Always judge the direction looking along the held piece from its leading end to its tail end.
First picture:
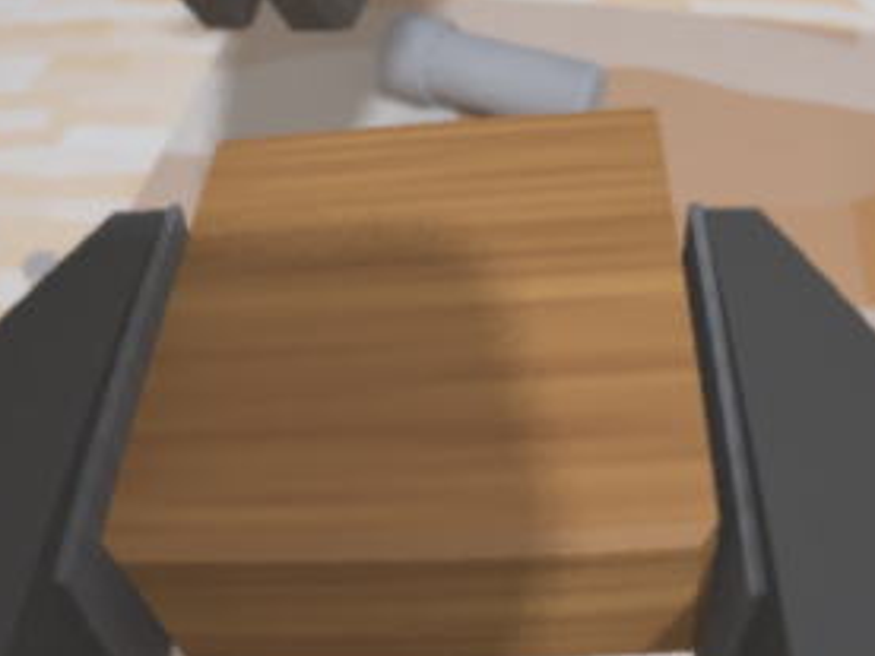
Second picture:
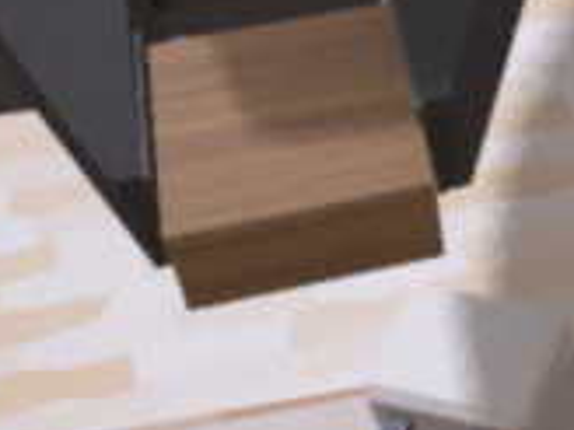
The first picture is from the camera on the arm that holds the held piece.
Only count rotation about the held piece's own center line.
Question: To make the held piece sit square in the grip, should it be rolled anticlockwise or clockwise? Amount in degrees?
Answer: anticlockwise, 5°
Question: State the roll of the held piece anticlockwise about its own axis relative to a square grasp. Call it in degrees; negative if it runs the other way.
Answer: -5
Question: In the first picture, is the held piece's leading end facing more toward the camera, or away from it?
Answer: away
